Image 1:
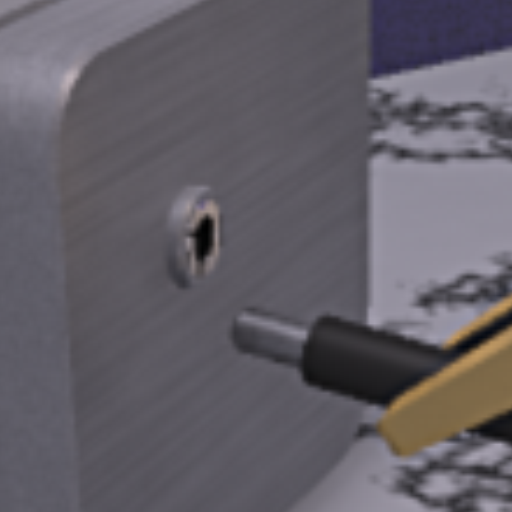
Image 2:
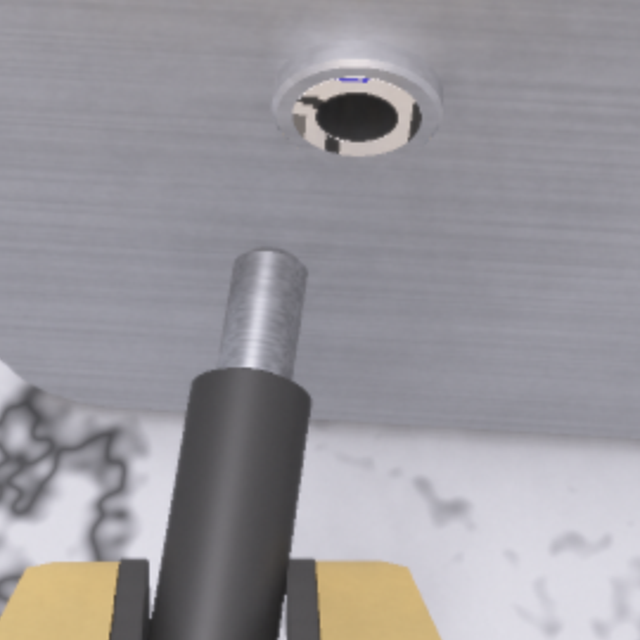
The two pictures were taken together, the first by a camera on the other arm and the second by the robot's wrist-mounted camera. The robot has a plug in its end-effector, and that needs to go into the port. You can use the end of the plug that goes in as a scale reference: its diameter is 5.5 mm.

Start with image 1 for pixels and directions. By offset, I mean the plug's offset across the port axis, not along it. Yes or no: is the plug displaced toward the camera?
Yes
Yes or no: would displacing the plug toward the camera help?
No
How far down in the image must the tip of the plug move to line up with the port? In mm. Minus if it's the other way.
-10
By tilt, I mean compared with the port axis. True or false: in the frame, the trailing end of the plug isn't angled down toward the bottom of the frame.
False
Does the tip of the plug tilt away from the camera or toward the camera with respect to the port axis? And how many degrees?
3° away
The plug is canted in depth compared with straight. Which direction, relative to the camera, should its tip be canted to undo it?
Toward the camera
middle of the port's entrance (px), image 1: (204, 239)
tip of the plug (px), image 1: (239, 327)
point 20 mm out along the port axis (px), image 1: (355, 261)
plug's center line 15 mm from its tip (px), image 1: (348, 359)
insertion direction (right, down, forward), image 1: [-0.90, -0.20, 0.38]
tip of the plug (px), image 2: (272, 259)
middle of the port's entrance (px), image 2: (356, 117)
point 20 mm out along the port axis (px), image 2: (348, 358)
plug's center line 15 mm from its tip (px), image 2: (243, 446)
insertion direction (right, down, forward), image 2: [0.05, -0.84, 0.53]
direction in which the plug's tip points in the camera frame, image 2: [0.14, -0.88, 0.46]
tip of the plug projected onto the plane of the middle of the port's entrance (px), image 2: (277, 179)
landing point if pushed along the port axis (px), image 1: (185, 318)
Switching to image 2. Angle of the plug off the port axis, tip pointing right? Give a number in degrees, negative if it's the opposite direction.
+5
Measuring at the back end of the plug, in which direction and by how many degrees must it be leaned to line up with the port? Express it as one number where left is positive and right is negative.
-5°
